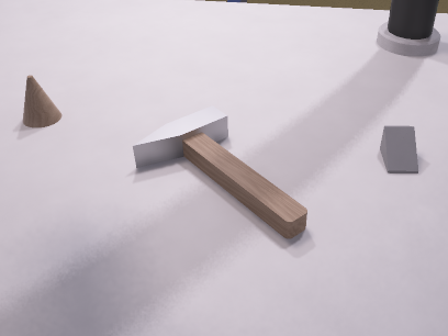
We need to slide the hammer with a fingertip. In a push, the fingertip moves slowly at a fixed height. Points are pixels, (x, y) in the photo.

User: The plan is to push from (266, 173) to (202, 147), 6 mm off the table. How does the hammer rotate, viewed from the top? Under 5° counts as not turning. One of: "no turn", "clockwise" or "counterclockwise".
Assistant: clockwise
